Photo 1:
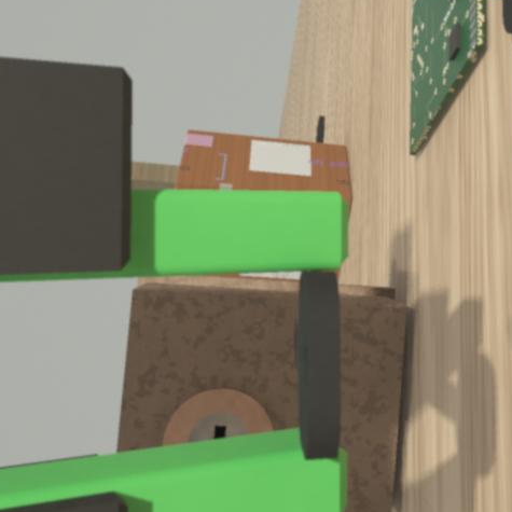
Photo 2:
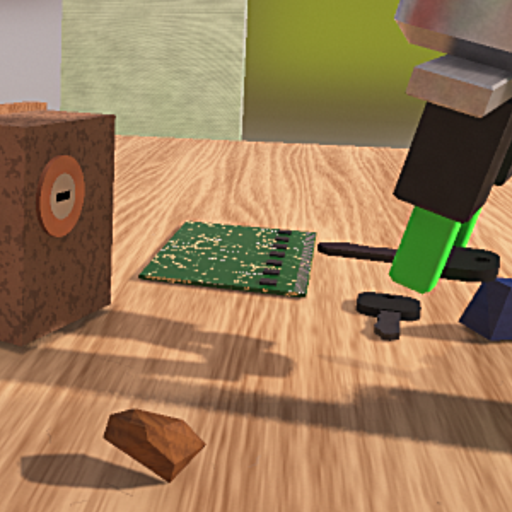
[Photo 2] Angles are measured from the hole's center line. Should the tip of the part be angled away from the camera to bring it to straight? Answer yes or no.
yes

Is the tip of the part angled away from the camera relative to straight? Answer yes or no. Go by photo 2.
no

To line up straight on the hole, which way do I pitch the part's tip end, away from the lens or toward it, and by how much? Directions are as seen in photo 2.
Away from the lens, 3°

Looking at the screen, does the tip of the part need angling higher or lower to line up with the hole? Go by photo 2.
Higher

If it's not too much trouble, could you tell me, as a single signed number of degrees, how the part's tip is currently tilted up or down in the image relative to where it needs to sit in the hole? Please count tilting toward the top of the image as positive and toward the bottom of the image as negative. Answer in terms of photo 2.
-2°

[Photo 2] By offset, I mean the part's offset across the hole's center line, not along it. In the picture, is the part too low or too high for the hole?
It's too low in the picture.

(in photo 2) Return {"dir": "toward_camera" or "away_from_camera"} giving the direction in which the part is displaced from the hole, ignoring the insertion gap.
{"dir": "away_from_camera"}

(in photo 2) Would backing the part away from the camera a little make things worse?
Yes
